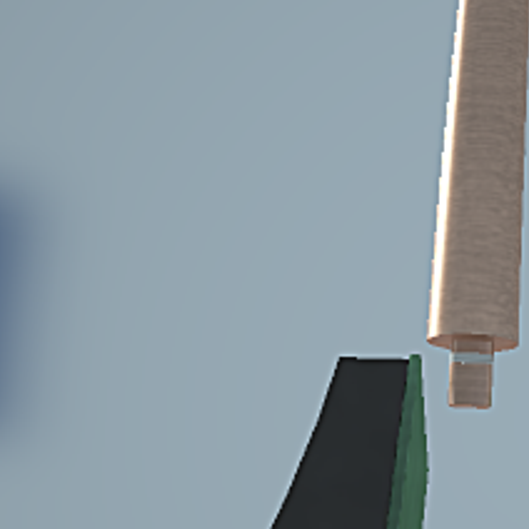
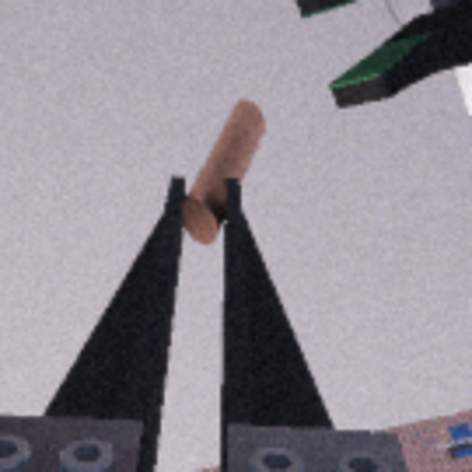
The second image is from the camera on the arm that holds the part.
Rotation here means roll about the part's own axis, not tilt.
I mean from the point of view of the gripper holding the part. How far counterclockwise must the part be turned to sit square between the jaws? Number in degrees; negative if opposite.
-28
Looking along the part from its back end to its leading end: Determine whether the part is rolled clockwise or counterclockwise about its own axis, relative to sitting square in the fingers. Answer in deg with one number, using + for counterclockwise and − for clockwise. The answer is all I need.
28
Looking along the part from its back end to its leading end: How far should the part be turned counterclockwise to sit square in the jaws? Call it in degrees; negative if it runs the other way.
-28
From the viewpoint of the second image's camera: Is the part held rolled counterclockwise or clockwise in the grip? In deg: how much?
28 degrees counterclockwise
